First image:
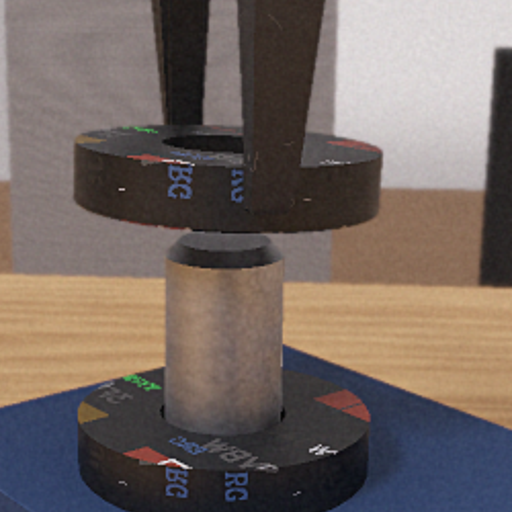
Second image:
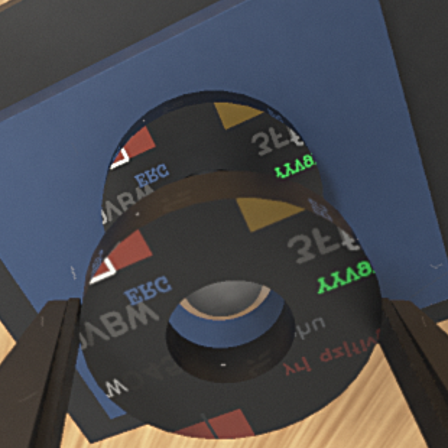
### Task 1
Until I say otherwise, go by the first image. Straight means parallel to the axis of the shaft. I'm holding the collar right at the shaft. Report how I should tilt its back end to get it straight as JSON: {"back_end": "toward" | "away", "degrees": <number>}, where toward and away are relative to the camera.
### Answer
{"back_end": "toward", "degrees": 2}

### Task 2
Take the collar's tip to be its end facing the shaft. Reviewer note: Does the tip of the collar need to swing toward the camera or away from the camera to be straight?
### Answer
The tip needs to swing 2° away from the camera.

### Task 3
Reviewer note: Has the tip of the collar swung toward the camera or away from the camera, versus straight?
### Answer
The tip has swung 2° toward the camera.

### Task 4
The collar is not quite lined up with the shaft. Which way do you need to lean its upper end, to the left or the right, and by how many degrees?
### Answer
To the left, 2°

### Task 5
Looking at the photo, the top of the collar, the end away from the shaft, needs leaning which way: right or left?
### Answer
left

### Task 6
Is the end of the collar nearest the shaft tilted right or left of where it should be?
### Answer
left
